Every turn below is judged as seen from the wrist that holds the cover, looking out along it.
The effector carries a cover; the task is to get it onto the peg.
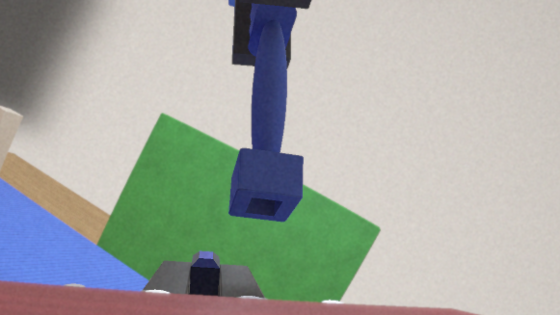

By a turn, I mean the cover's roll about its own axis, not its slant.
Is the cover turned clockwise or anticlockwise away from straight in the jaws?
anticlockwise
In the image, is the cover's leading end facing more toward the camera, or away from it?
toward
